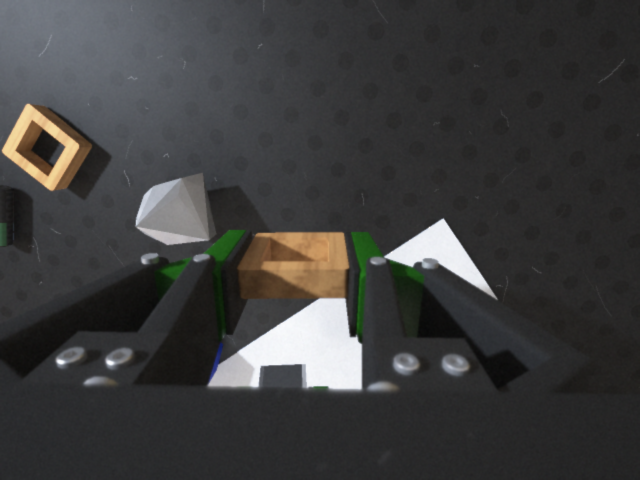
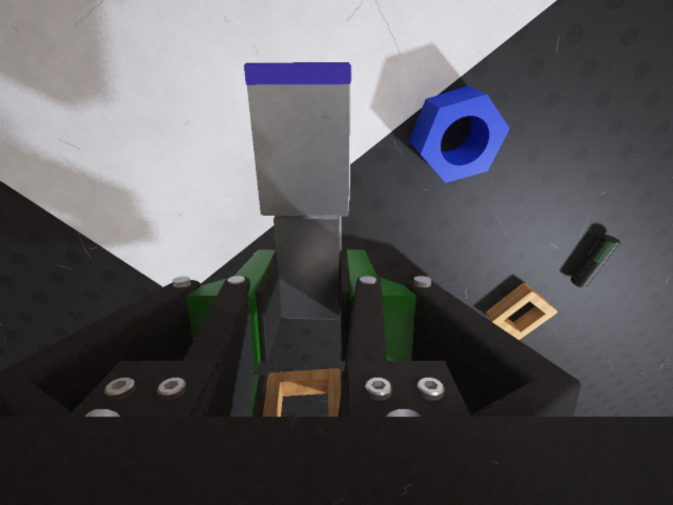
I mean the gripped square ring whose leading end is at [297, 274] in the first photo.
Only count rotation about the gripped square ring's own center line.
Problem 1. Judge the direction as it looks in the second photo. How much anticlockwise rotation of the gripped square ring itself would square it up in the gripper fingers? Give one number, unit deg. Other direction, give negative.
0.0
